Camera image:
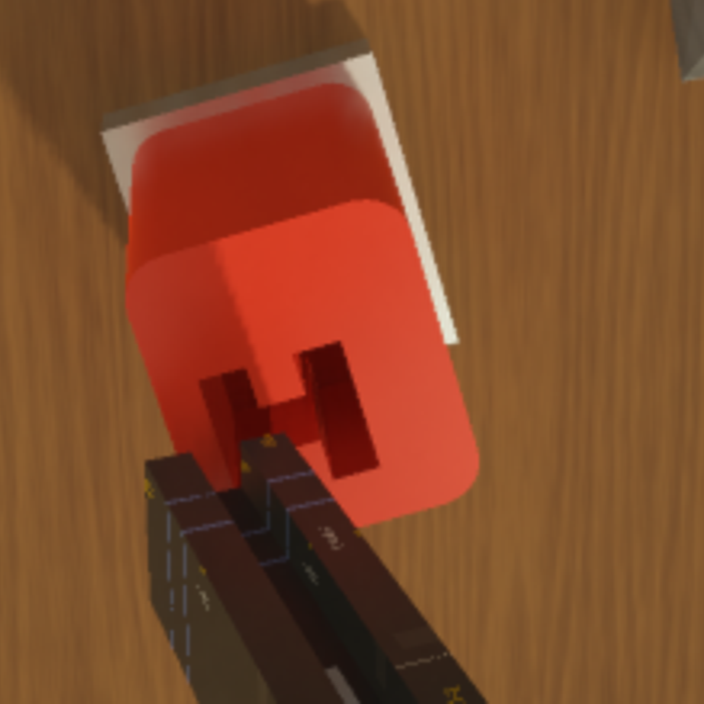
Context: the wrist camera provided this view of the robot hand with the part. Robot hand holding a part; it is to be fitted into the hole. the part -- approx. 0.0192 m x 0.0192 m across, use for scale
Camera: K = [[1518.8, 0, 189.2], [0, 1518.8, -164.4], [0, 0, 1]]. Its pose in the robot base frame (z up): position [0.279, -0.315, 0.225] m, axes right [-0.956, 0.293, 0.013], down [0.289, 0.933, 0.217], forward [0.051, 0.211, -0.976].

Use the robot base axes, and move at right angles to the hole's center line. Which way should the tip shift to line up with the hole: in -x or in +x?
-x
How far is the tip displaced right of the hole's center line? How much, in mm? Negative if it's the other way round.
-10.4
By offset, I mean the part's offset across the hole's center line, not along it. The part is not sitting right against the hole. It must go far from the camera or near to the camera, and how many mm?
Near to the camera, by 8.7 mm.
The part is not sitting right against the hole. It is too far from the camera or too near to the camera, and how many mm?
Too far from the camera, by 8.7 mm.
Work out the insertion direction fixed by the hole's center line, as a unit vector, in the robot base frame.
[0.00, 0.00, -1.00]
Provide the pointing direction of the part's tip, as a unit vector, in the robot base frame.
[0.31, 0.01, -0.95]
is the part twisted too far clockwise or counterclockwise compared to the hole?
clockwise
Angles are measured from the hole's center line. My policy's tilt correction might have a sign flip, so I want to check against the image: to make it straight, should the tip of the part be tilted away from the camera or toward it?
The tip should be tilted toward the camera.
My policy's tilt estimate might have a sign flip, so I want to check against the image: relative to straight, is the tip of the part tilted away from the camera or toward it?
The tip is tilted away from the camera.
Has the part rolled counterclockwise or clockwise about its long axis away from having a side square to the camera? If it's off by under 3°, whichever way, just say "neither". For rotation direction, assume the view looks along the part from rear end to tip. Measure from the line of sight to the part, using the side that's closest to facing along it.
Clockwise
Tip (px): [218, 515]
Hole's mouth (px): [289, 424]
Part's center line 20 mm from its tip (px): [272, 607]
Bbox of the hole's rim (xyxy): [201, 341, 376, 505]
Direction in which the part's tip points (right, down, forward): [-0.30, -0.11, 0.95]
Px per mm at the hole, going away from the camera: 6.8
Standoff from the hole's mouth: 5.4 mm
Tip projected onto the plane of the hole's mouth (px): [216, 489]
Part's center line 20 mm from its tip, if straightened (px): [223, 628]
